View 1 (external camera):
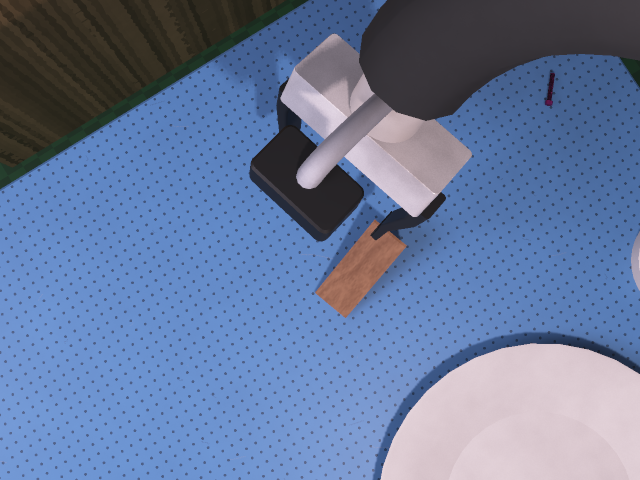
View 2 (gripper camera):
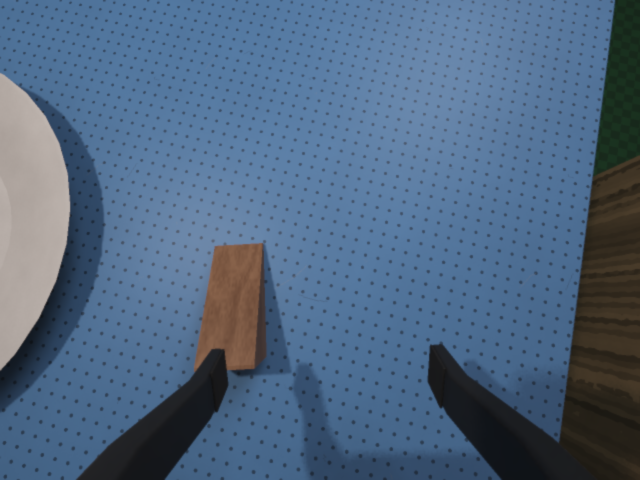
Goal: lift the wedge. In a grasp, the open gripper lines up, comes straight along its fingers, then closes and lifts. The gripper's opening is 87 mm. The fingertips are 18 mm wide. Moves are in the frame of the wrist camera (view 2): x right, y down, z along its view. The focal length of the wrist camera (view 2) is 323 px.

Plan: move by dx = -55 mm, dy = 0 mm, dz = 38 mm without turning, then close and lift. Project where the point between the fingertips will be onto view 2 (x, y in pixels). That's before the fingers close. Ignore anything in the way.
(225, 338)

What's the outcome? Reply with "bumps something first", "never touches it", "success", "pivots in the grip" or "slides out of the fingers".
success

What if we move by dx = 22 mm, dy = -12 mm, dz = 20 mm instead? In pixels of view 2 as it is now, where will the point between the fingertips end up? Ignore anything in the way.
(371, 325)

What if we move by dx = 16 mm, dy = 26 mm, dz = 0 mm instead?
(364, 424)

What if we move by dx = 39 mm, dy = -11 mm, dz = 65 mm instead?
(386, 308)

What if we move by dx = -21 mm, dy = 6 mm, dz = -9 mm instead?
(276, 388)

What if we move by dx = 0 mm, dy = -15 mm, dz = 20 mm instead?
(326, 318)

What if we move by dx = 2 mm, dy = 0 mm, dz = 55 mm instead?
(328, 329)

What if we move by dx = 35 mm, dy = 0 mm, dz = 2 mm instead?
(408, 363)

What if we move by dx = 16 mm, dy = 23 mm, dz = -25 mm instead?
(374, 457)
